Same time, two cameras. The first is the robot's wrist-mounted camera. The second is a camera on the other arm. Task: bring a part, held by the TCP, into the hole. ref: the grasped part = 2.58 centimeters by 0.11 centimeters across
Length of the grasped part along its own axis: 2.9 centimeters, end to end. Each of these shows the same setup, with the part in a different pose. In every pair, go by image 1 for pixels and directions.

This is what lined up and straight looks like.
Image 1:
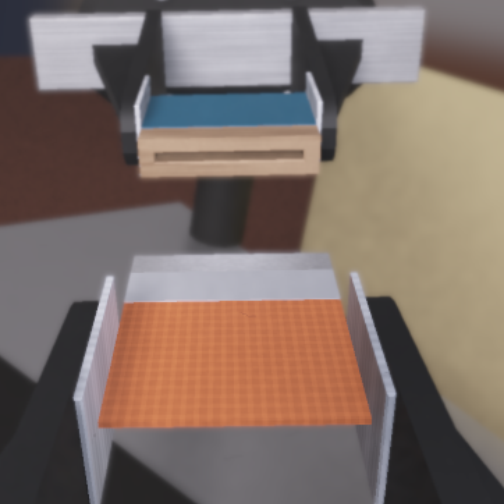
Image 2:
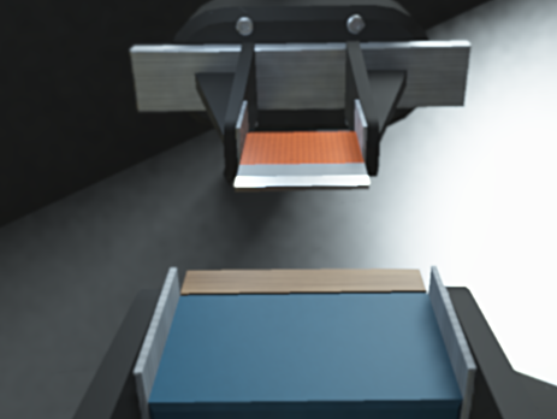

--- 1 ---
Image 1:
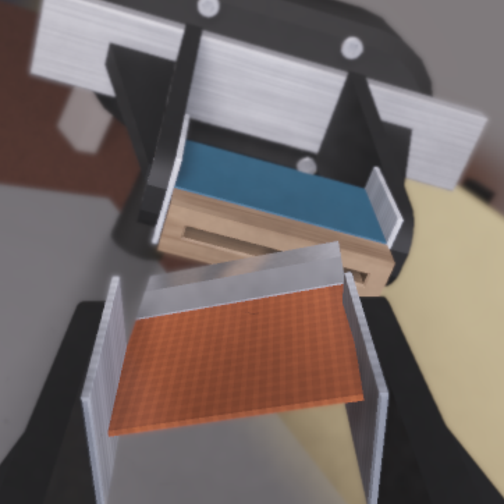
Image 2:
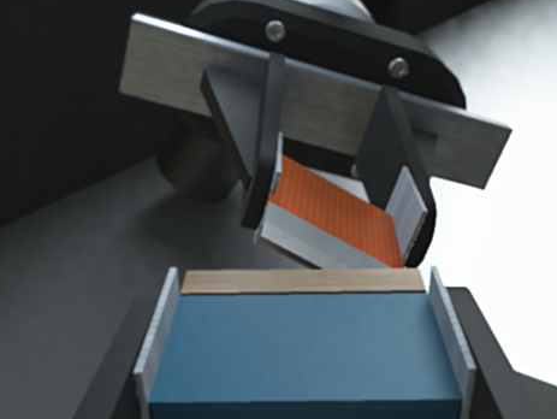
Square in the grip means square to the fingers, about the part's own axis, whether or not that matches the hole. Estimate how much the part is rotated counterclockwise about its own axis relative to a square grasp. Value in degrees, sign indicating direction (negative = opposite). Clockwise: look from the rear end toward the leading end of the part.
+13
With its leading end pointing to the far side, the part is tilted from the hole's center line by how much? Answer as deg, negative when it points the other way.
+3
